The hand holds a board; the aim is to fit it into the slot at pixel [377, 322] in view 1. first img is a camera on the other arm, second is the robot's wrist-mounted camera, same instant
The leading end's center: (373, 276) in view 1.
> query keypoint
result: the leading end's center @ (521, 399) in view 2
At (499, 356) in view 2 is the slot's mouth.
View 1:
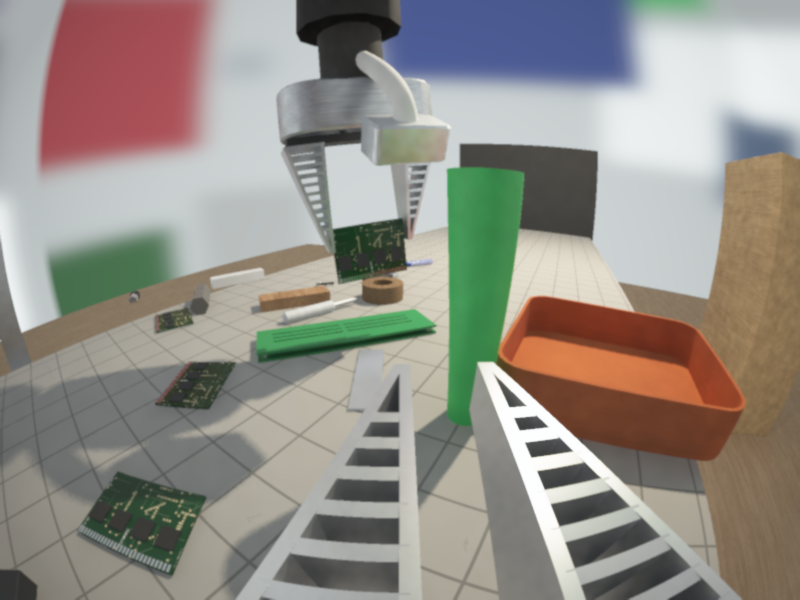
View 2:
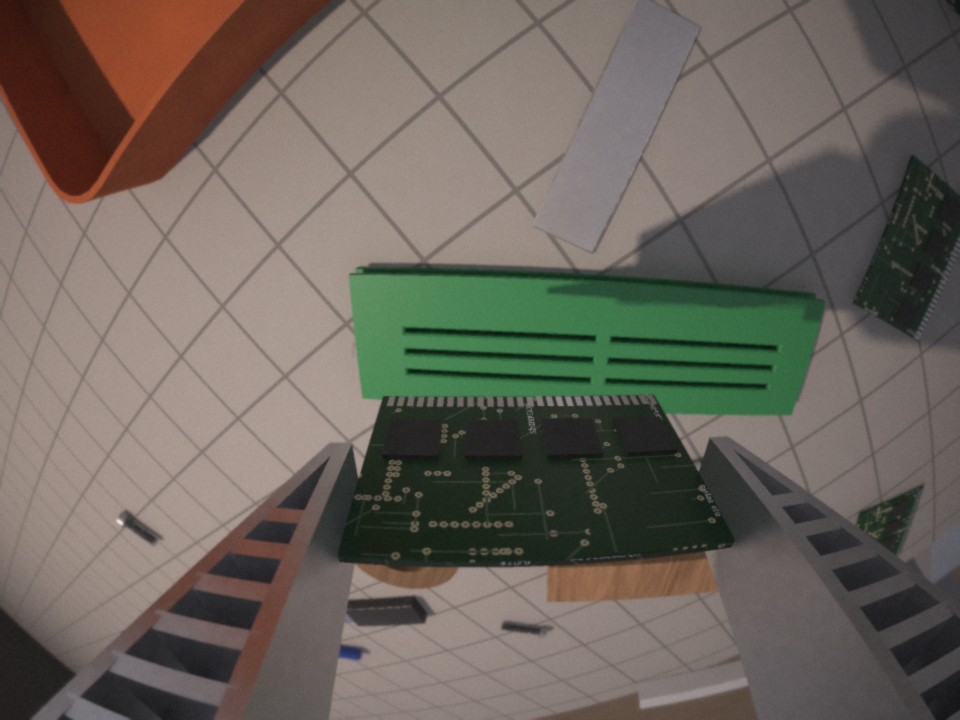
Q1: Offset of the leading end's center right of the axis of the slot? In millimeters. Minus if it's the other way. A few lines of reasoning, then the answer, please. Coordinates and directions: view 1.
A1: Leading end at (373, 276), slot at (377, 322)
Gap along the axis ≈ 44.8 mm
Pushed straight in, it lands at (374, 329)
Its miss has a component of 2.9 px left
Scale that way ≈ 1.18 px/mm
Offset = 2.9 / 1.18 = 2.5 mm
Final answer: -2.5
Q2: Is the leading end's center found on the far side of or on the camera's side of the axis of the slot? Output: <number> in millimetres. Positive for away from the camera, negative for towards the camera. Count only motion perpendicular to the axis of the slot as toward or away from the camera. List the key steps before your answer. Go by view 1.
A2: View 1: leading end at (373, 276), slot at (377, 322)
View 2: leading end at (521, 399), slot at (499, 356)
Let g be the gap along the axis, d the offset away from view 1's camera, and s the offset to the right in view 1
s ≈ -2.5 mm
In view 1 it looks 35.7 mm out along the axis: 0.92 g + 0.39 d = 35.7
In view 2 it looks 8.2 mm out along the axis: 0.45 g + 0.87 d - 0.21 s = 8.2
Solving: g = 44.9 mm, d = -14.4 mm
Final answer: -14.4
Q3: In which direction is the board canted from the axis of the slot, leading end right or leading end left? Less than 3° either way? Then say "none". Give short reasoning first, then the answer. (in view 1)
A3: Leading end at (373, 276)
30 mm back along its center line: (369, 239)
If it were straight, that would be at (373, 238)
The difference has a component of 3.9 px left
At about 1.31 px/mm, that's 3.9 / 1.31 = 3.0 mm
Its rear end leans asin(3.0 / 30) = 6° that way, so its leading end points right
Final answer: right
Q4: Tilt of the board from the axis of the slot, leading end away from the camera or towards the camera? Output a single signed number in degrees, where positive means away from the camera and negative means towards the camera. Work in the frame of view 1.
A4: 2
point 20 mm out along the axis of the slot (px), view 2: (494, 390)
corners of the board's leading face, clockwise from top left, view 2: (387, 395), (650, 394), (648, 400), (387, 402)
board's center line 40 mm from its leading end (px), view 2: (545, 549)
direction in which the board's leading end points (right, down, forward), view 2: [0.00, -0.44, 0.90]
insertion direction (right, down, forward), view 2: [0.10, -0.44, 0.89]
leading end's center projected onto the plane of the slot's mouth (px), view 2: (524, 317)
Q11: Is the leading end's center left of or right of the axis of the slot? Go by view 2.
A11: right
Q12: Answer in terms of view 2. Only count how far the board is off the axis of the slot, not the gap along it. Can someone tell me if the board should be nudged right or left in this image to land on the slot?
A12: It should be nudged left.
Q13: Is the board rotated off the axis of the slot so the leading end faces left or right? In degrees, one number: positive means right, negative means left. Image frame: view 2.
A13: -6
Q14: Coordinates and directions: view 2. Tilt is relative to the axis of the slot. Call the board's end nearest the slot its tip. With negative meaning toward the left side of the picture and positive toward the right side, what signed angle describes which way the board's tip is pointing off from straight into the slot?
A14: -6°
